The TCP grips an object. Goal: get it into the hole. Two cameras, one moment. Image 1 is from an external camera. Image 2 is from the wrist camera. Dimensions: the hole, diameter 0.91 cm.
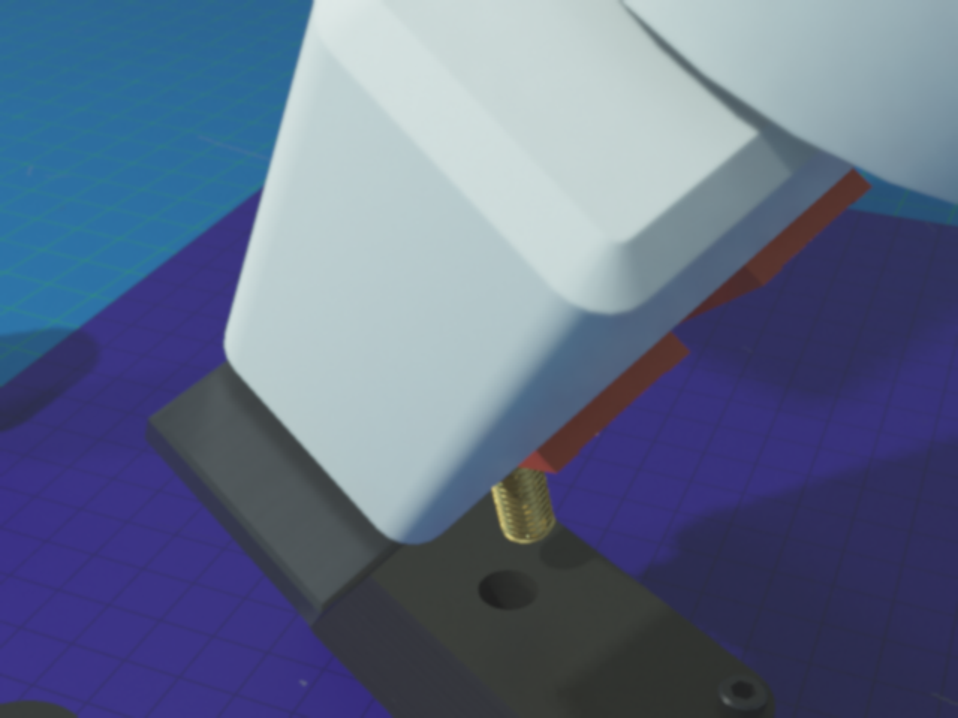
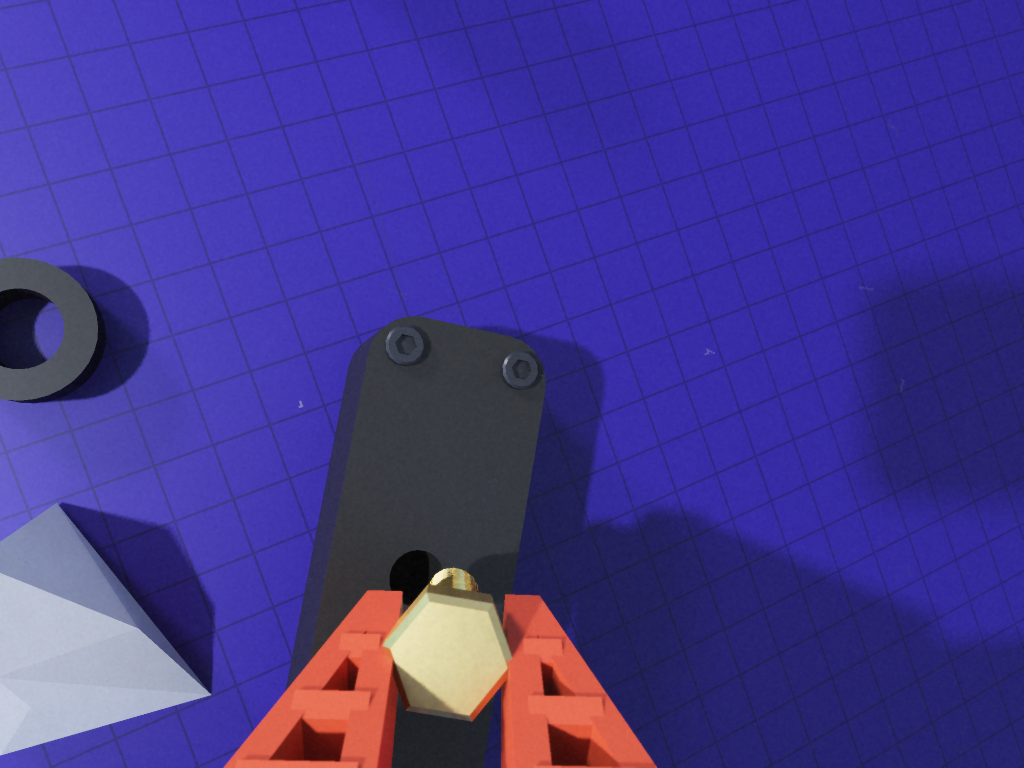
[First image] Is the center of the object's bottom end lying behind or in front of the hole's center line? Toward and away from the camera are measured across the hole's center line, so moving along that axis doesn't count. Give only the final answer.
Behind
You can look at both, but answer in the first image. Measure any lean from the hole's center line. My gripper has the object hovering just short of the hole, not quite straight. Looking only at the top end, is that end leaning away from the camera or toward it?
Toward the camera.
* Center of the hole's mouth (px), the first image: (508, 589)
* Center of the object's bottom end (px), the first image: (528, 524)
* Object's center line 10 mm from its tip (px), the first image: (517, 477)
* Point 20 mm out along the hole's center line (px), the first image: (509, 481)
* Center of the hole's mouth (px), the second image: (416, 578)
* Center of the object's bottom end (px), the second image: (452, 593)
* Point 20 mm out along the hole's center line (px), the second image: (445, 598)
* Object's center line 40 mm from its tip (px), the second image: (449, 655)
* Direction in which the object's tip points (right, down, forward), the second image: [-0.06, 0.07, 1.00]
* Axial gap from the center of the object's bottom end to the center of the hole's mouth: 10.9 mm
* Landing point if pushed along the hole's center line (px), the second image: (436, 582)
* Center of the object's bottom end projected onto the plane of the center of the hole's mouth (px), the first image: (527, 581)
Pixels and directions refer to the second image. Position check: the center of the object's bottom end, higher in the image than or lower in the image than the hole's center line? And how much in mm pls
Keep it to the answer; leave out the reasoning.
Lower, 0.8 mm
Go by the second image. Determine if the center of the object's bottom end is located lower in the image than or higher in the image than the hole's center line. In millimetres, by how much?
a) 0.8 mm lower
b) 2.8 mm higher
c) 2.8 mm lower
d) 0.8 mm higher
a
